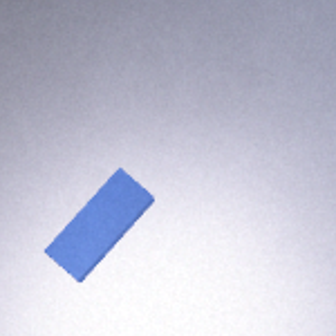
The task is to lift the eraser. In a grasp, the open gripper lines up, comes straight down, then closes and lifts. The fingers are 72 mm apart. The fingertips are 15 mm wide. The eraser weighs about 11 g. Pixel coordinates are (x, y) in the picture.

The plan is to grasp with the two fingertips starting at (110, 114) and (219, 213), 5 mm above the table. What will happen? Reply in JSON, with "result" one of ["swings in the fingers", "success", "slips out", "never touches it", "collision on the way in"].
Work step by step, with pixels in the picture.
Way in: clear.
Between the pads: nothing. They close 9 mm to the side of it.
Answer: {"result": "never touches it"}
